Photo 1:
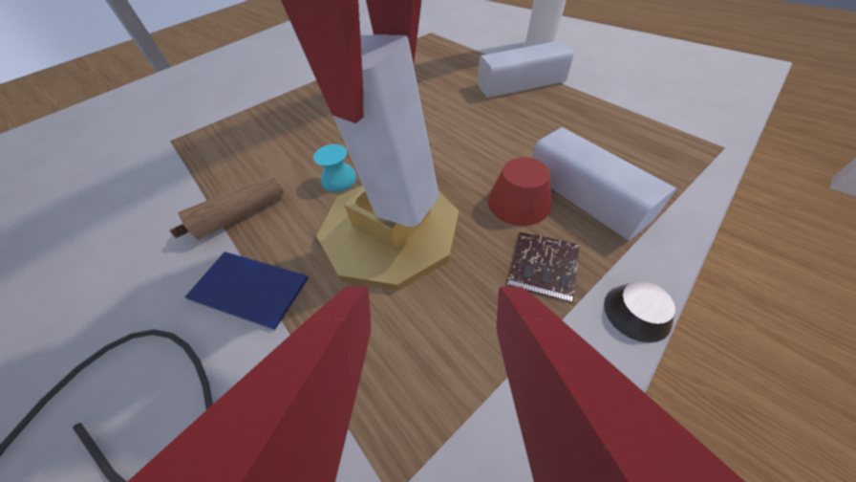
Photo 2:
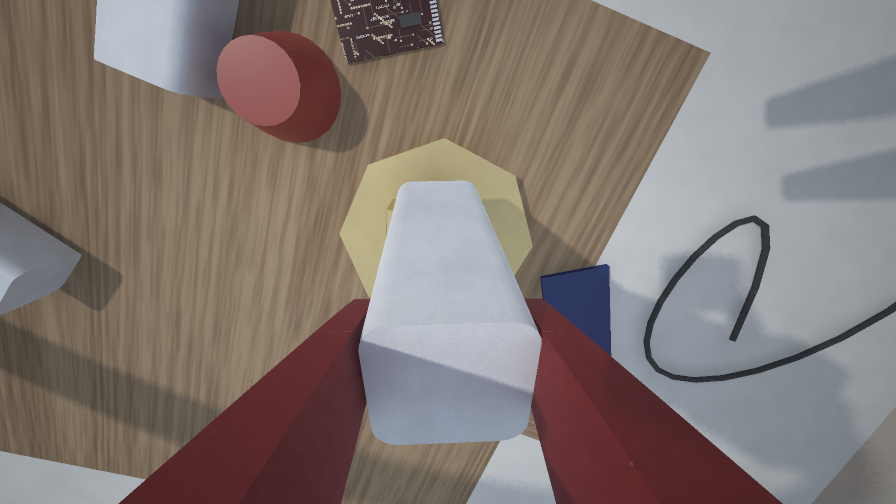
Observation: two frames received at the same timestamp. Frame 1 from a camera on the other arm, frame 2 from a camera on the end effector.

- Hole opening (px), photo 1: (386, 196)
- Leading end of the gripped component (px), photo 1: (406, 203)
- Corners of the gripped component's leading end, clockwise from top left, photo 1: (399, 181), (442, 192), (415, 229), (371, 214)
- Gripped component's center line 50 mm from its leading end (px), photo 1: (390, 149)
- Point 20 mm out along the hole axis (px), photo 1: (382, 178)
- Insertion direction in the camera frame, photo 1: [0.06, 0.61, 0.79]
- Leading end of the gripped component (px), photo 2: (437, 218)
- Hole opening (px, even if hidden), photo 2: (429, 255)
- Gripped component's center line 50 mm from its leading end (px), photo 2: (441, 265)
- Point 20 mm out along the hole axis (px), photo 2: (428, 269)
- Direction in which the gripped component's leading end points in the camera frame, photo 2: [-0.04, -0.46, 0.88]
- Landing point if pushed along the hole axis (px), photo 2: (437, 214)
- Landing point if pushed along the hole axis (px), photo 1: (408, 210)

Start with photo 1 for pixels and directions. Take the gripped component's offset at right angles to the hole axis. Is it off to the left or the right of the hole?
right

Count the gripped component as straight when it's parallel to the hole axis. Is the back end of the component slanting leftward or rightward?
It slants leftward.

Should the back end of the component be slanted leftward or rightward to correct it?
It should be slanted rightward.

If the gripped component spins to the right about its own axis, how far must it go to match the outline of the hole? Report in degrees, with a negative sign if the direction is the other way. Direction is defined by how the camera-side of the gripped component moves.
-5

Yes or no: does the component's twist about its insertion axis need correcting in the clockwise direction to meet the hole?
Yes

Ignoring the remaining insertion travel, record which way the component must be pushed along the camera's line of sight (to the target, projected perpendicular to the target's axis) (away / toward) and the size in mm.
Away, 19.8 mm

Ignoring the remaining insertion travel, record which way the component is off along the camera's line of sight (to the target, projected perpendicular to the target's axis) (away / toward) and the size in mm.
Toward, 19.8 mm

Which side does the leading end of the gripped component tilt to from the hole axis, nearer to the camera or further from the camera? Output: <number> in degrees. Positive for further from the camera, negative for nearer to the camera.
-4

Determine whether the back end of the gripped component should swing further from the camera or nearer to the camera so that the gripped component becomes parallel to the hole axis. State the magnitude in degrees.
Nearer, 4°
